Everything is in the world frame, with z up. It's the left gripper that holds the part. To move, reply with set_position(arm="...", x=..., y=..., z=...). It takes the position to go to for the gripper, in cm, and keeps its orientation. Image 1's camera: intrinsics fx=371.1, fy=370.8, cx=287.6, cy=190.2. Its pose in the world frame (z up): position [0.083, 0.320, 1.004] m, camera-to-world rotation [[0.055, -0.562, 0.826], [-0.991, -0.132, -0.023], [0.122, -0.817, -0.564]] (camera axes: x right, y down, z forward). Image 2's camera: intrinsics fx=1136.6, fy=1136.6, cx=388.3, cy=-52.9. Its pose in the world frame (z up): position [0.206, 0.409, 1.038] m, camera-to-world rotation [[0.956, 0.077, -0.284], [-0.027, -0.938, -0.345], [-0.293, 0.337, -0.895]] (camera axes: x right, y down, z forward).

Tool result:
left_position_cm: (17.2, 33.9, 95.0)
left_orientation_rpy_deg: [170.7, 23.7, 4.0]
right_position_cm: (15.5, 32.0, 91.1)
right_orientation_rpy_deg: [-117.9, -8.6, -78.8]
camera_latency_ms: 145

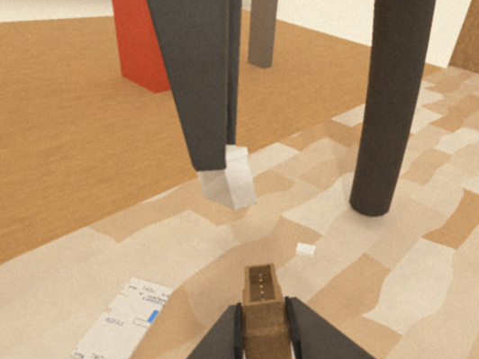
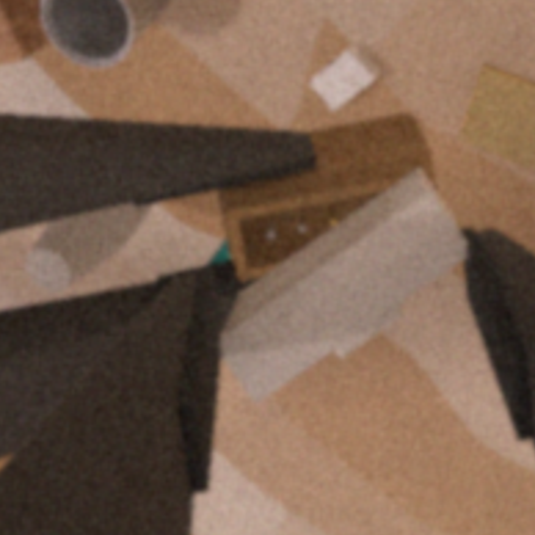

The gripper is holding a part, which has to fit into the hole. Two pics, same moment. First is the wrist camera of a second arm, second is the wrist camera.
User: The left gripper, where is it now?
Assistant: (17.2, 33.9, 95.0)

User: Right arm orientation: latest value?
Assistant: [-117.9, -8.6, -78.8]
